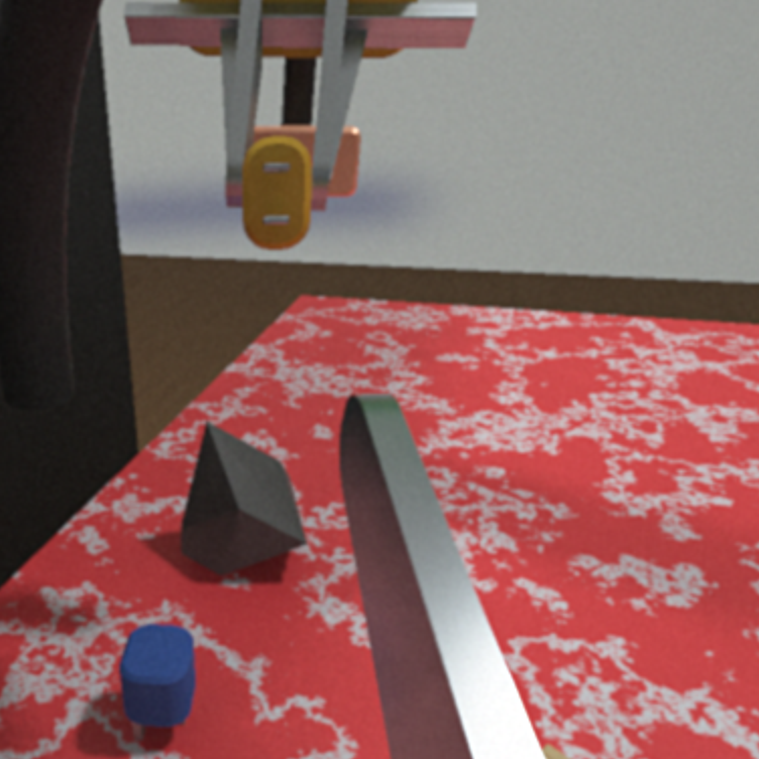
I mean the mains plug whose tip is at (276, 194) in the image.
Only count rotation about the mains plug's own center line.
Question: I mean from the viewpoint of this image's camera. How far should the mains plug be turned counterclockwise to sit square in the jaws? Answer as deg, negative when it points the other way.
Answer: -4

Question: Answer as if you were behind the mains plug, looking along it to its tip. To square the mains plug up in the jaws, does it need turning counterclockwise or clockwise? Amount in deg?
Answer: counterclockwise, 4°

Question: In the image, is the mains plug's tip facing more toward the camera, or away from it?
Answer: toward

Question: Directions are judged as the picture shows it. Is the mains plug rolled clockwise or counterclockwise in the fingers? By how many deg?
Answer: counterclockwise, 4°
